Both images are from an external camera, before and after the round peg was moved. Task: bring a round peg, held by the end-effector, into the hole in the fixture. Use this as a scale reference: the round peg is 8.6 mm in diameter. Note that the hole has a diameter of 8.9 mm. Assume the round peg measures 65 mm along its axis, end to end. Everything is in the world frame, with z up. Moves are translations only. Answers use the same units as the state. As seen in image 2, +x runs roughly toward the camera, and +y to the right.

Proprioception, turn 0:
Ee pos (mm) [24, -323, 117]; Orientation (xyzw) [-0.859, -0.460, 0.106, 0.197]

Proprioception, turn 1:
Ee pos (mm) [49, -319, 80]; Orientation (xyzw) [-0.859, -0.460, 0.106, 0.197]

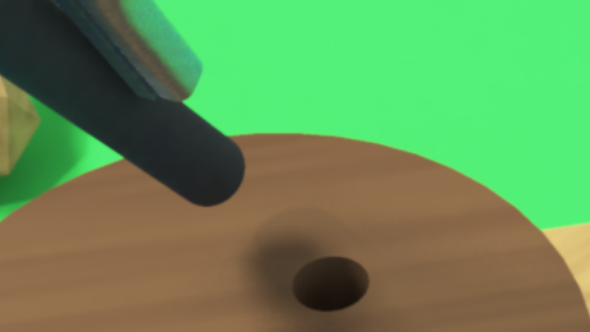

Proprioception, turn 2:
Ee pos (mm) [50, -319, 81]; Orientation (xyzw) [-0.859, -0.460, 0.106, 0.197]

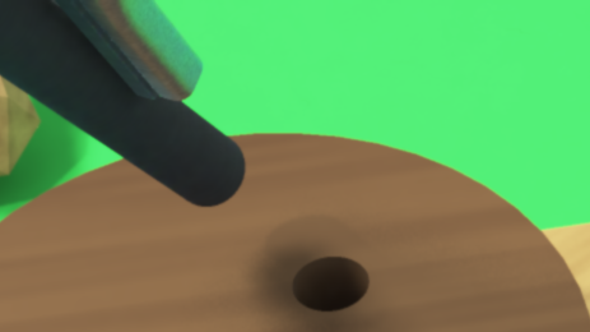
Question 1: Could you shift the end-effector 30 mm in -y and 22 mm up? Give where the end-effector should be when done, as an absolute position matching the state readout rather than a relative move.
[50, -349, 103]
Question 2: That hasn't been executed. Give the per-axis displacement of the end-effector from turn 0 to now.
[26, 4, -36]
